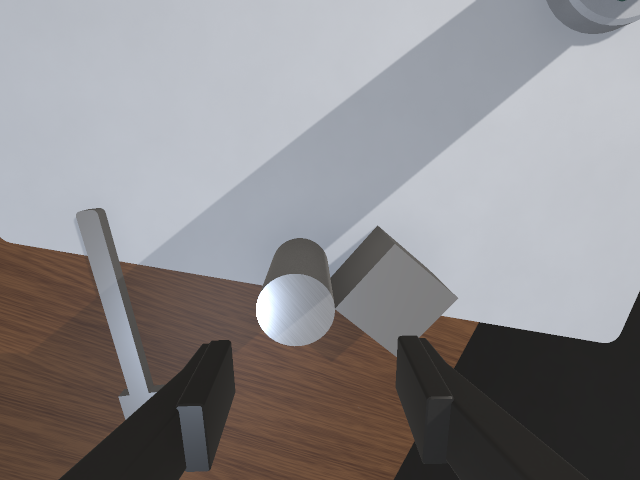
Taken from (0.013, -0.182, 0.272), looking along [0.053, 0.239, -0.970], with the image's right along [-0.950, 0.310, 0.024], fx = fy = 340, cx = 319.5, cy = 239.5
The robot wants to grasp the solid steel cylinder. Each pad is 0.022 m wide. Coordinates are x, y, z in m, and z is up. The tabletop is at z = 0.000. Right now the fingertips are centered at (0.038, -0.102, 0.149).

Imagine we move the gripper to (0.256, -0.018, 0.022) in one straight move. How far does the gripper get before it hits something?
All the way

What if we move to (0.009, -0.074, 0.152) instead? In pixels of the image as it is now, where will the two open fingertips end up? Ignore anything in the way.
(322, 405) and (482, 401)

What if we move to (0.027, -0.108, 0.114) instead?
(264, 308) and (397, 305)

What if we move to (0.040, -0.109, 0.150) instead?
(220, 355) and (387, 351)

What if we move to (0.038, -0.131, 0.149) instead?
(205, 303) and (376, 299)
